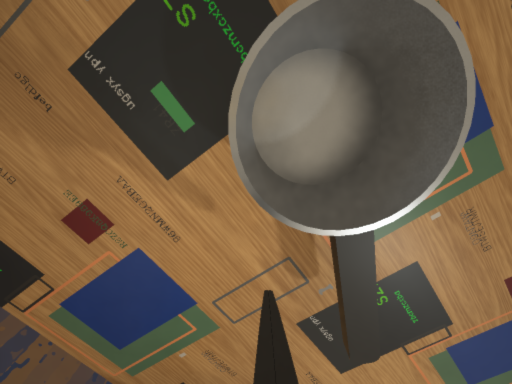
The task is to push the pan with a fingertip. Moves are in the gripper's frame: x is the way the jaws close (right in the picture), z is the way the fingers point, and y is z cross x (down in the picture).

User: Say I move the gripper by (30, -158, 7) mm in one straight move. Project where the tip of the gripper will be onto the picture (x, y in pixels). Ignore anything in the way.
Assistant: (346, 2)

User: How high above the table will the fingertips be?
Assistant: 52 mm

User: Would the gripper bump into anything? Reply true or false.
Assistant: true

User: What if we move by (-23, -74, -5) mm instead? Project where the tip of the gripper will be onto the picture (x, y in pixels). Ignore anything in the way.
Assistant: (228, 189)

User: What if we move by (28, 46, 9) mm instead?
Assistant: (302, 334)

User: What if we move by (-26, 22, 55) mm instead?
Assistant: (235, 267)

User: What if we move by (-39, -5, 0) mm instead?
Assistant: (207, 288)
